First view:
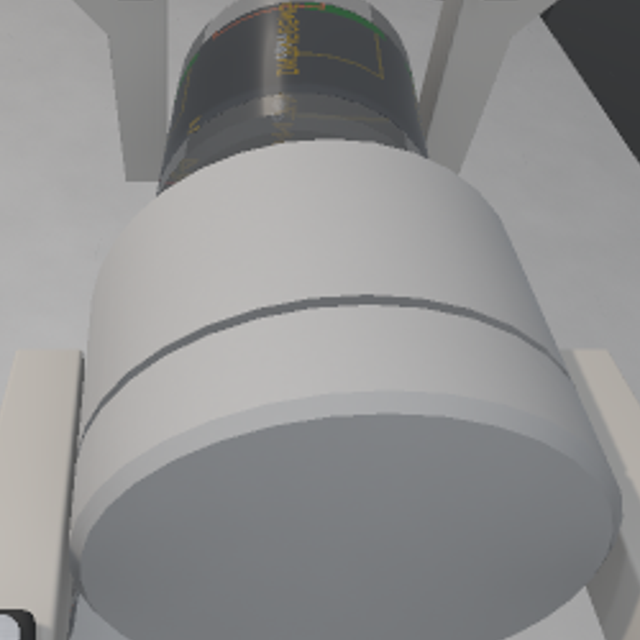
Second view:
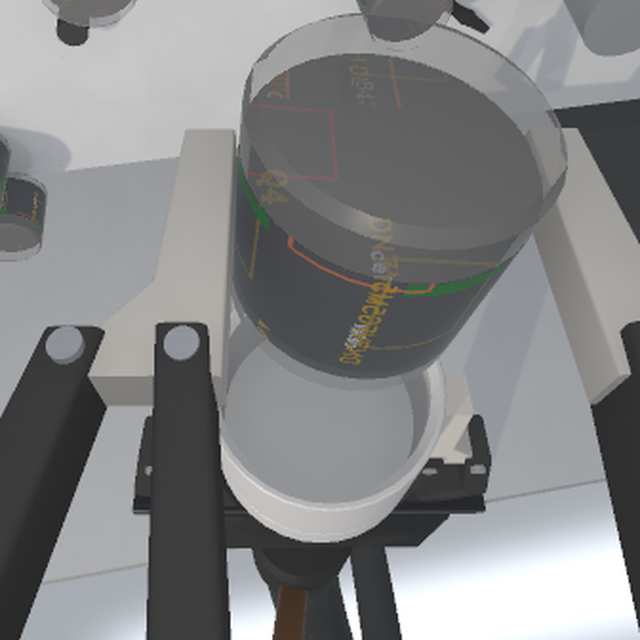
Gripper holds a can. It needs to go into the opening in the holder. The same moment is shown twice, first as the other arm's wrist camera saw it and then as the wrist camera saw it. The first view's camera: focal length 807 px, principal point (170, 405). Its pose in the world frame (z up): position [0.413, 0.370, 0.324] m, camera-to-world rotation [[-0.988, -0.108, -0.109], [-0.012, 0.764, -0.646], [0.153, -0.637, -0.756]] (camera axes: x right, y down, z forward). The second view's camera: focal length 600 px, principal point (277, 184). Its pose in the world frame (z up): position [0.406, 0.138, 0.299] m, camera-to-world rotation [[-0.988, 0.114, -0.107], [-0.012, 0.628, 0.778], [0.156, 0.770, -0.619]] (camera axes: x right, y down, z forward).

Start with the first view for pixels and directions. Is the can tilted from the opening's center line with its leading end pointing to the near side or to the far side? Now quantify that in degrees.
1 degree to the near side
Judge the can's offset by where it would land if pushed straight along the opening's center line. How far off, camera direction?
10 mm too far from the camera.
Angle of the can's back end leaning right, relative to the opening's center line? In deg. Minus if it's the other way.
6
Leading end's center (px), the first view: (291, 250)
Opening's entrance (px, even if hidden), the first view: (298, 324)
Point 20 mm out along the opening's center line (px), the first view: (285, 239)
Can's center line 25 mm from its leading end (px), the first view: (291, 171)
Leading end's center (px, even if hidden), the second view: (343, 280)
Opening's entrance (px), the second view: (324, 375)
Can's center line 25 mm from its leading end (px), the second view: (367, 213)
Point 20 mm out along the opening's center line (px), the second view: (329, 341)
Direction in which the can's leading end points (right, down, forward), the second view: [-0.10, 0.63, 0.77]
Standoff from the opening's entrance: 30 mm
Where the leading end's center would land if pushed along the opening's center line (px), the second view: (333, 338)
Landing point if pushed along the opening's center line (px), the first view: (309, 370)
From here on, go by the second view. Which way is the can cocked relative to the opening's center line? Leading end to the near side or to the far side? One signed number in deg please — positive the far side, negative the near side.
-1
